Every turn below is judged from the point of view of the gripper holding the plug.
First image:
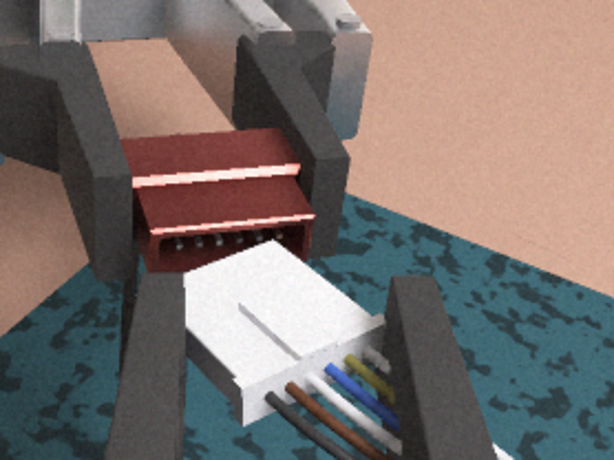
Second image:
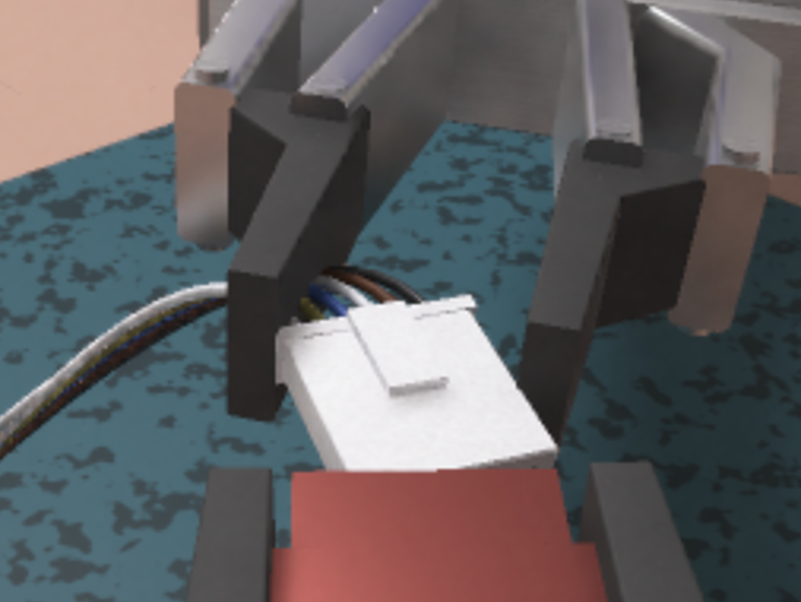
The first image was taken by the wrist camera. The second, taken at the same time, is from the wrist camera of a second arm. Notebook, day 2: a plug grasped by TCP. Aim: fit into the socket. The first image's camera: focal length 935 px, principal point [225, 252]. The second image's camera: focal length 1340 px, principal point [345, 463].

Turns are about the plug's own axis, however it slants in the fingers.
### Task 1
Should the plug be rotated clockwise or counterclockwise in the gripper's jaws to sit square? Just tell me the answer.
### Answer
clockwise
